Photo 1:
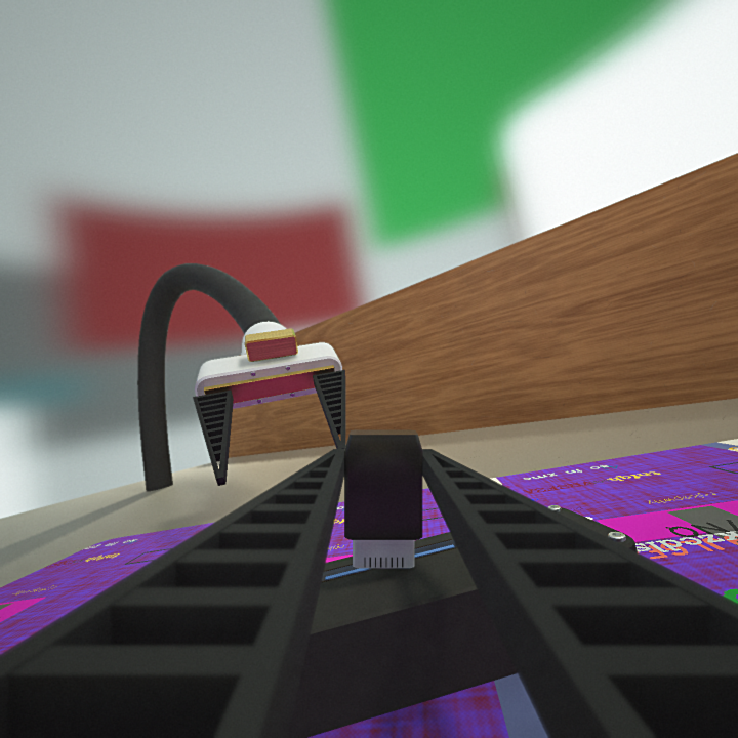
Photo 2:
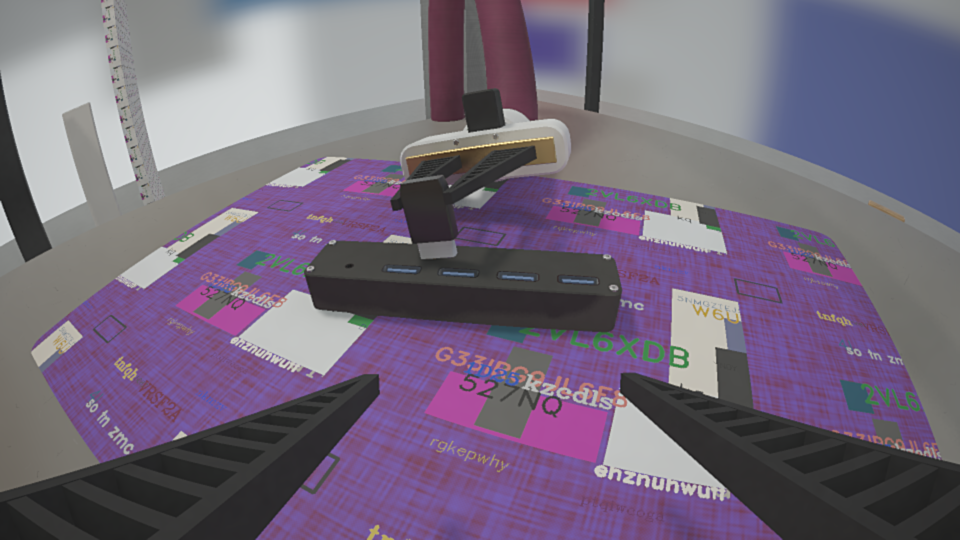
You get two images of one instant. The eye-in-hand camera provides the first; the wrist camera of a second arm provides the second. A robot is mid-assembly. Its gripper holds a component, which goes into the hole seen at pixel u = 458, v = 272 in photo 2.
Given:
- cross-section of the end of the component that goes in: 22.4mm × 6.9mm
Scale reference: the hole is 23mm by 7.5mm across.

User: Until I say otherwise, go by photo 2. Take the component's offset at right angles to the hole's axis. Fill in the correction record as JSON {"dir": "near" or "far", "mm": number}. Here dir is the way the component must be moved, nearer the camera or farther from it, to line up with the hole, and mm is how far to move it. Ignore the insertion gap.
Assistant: {"dir": "near", "mm": 14}
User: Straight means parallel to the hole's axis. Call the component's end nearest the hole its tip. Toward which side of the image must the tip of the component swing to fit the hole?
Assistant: Left
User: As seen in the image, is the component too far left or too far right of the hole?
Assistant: Too far left
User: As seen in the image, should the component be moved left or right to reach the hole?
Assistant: Right
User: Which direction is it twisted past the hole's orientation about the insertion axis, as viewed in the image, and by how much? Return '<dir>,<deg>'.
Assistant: clockwise,6
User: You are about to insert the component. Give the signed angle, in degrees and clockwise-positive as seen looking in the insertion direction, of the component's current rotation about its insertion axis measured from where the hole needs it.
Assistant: +6°
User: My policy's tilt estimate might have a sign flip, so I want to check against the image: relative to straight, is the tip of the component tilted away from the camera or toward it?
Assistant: The tip is tilted toward the camera.
